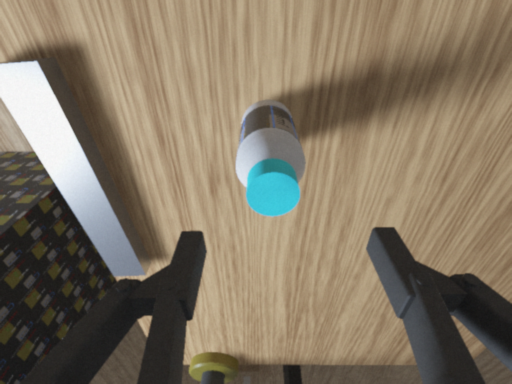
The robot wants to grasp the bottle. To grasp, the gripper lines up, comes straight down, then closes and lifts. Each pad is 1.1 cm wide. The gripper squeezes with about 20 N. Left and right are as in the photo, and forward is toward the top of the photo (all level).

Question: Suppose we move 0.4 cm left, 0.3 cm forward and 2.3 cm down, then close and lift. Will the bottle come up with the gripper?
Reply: No.

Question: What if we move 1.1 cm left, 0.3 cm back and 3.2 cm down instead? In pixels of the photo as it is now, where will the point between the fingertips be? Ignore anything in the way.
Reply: [260, 199]

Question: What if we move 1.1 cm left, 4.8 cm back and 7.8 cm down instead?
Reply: [258, 210]

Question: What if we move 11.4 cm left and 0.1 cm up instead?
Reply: [20, 240]

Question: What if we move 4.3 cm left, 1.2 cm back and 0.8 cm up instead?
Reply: [186, 273]

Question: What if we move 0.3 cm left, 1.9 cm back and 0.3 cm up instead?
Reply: [276, 272]

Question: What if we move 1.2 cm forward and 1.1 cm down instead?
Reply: [285, 202]

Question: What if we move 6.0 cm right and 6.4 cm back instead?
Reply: [382, 318]

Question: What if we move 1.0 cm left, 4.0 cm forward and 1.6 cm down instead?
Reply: [262, 138]
